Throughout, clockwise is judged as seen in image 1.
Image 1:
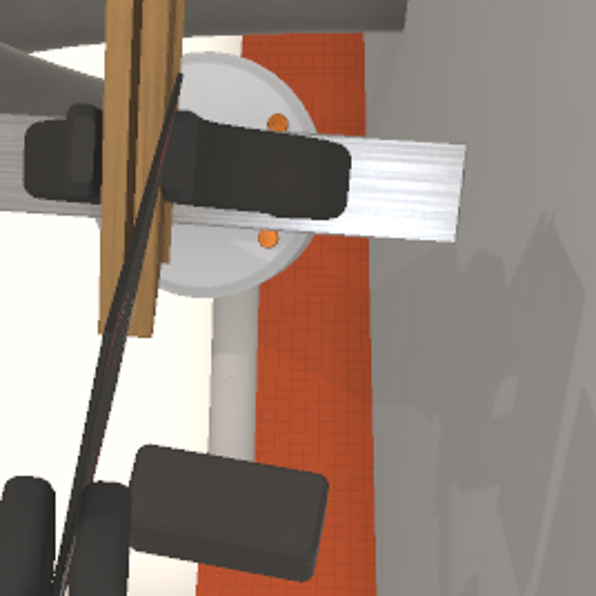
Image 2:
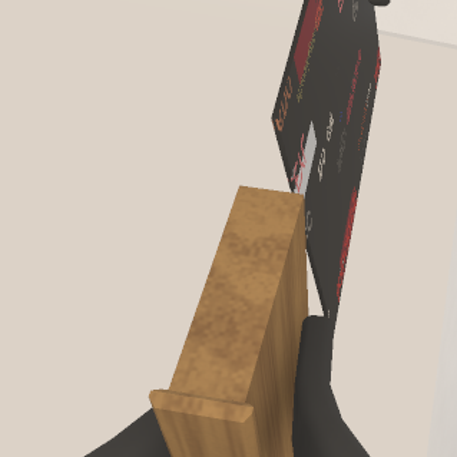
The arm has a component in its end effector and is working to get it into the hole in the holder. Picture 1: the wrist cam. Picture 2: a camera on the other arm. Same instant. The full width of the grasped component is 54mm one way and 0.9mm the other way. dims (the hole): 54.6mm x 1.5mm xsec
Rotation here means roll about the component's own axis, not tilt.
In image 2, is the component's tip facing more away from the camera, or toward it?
Toward
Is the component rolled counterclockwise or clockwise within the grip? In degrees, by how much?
Clockwise, 9°
